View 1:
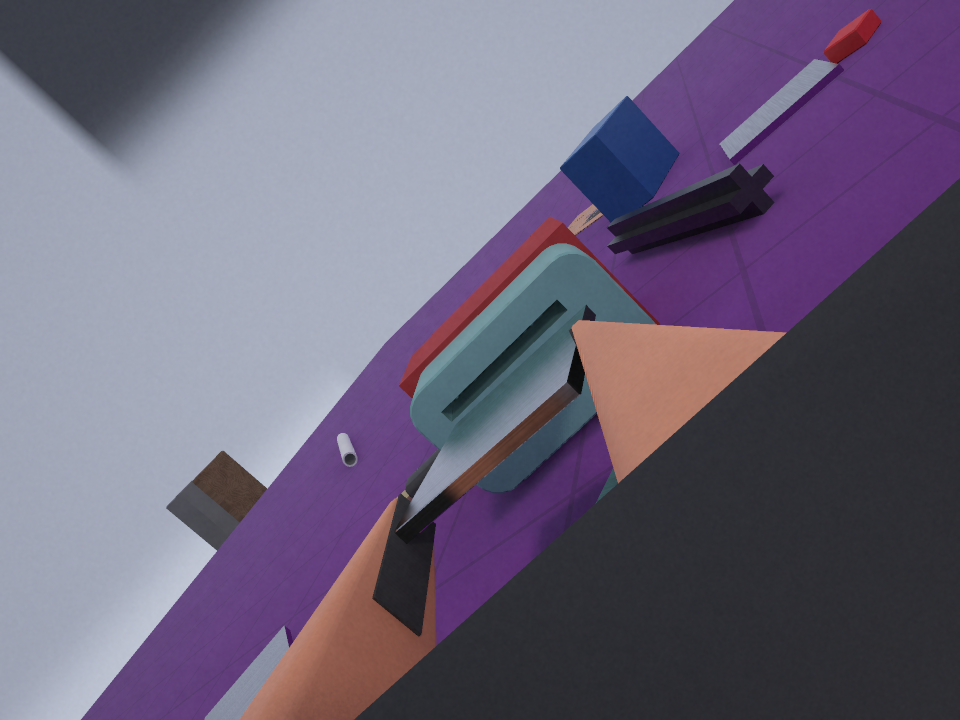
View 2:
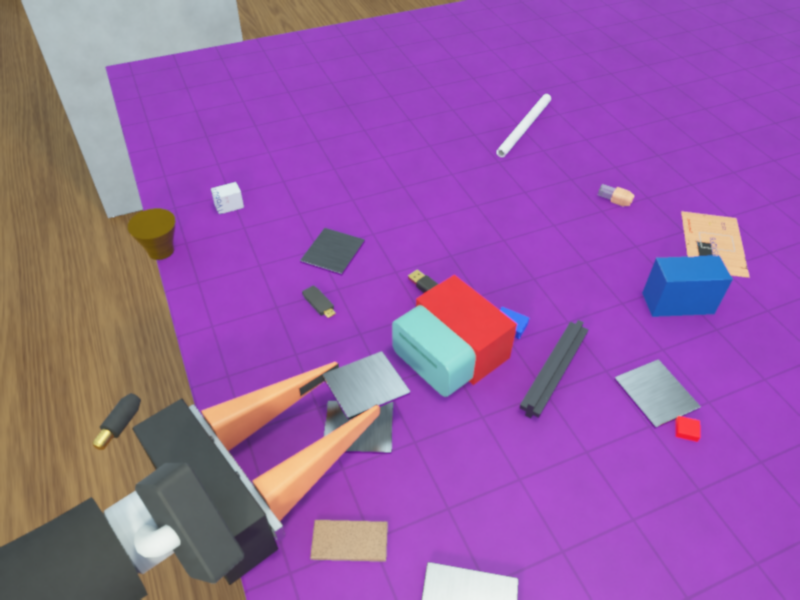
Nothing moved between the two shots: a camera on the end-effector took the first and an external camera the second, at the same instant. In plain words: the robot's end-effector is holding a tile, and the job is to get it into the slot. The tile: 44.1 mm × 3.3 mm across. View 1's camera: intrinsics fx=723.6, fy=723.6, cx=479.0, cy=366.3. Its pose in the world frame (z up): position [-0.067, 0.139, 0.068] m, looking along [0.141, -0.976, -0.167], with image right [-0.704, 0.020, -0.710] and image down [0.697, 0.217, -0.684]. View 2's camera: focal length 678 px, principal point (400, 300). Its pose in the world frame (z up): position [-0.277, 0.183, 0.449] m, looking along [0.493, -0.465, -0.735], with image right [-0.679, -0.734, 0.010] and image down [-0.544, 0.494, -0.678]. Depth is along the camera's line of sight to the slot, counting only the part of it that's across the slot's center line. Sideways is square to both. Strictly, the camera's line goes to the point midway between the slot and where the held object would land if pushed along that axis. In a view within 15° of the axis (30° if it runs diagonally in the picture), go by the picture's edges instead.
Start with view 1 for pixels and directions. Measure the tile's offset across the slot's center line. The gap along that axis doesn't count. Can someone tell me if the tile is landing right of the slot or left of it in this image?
It's landing right of it.

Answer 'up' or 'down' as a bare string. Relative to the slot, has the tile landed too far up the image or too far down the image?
up

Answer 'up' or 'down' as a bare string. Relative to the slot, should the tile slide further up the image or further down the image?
down

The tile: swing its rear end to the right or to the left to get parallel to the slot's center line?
right

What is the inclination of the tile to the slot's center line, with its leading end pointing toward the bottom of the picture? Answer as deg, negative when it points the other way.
-5

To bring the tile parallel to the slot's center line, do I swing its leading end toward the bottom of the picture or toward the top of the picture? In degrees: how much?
5° down

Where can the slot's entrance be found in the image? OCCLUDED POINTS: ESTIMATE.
(503, 361)

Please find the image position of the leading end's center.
(522, 371)

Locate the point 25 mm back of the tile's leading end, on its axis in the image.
(505, 411)

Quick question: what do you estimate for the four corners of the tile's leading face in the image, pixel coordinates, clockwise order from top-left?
(456, 423), (586, 304), (596, 314), (465, 432)

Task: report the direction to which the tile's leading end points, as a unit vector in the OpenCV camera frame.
[0.20, -0.32, 0.93]

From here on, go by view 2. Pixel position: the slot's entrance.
(417, 349)

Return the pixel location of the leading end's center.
(395, 372)

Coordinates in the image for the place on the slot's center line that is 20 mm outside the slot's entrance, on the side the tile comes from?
(398, 363)

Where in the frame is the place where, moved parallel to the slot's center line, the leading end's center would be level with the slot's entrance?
(422, 354)

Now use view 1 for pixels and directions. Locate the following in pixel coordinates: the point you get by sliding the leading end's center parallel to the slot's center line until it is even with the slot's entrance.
(517, 346)

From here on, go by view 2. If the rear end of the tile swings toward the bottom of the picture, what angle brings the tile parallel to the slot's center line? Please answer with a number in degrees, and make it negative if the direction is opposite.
12
